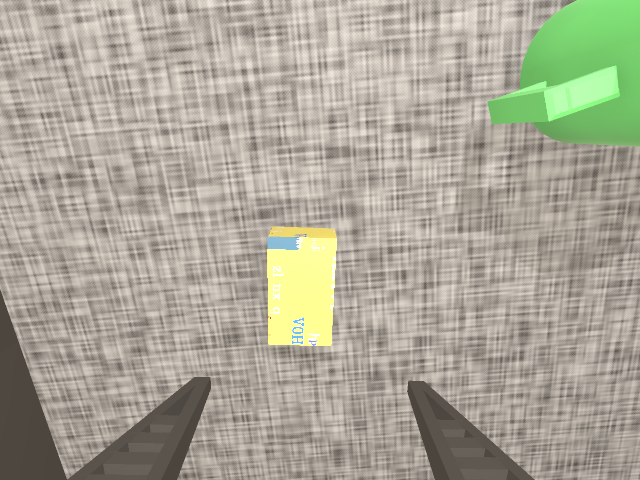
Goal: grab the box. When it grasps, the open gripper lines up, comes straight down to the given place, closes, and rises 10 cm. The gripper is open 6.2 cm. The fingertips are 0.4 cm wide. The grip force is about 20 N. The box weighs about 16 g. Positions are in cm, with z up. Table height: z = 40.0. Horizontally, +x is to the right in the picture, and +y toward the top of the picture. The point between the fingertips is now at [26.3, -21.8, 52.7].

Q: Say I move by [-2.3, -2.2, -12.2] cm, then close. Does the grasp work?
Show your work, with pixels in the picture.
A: Open fingertips: [228, 290] and [325, 292]
Their height above the table: 0.5 cm
Way in: a finger hits the box at [326, 301].
Answer: No.
